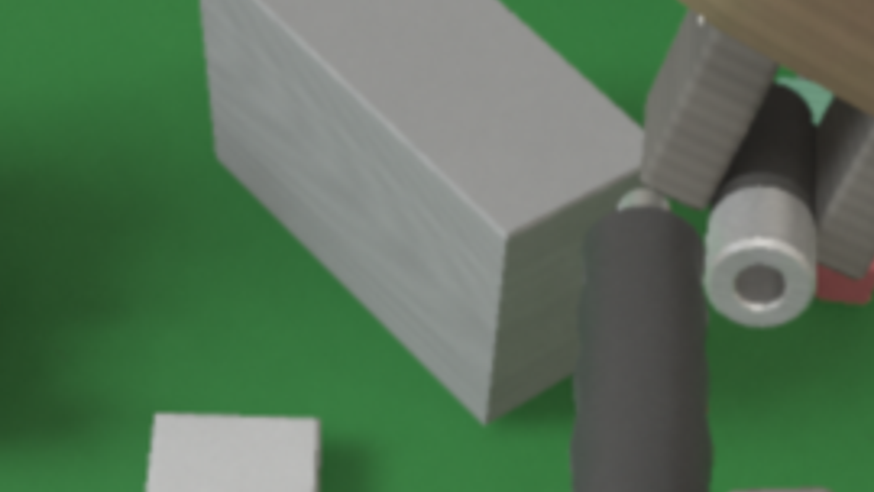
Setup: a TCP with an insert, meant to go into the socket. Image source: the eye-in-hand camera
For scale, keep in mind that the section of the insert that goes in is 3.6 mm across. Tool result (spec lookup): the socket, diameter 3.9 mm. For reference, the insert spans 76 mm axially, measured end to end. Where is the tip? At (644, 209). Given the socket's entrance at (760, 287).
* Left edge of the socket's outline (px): (734, 284)
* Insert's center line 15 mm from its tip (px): (643, 341)
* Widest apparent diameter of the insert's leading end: 51 px
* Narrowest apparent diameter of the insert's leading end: 43 px
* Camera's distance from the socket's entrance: 11.4 cm
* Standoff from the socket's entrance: 1.1 mm
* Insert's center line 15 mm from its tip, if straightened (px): (626, 348)
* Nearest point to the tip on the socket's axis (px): (759, 296)
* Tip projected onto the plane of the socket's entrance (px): (645, 200)
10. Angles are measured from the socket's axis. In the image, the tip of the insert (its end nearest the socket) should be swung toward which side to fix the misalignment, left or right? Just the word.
right
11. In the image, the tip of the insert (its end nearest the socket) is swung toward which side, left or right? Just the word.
left
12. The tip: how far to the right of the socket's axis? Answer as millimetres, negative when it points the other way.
-8.9
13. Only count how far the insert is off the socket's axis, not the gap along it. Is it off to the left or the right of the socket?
left
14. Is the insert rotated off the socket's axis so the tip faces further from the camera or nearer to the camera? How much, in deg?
2 degrees further
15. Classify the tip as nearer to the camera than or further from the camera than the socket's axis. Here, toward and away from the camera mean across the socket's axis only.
Nearer
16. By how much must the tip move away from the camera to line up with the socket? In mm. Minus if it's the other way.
6.8
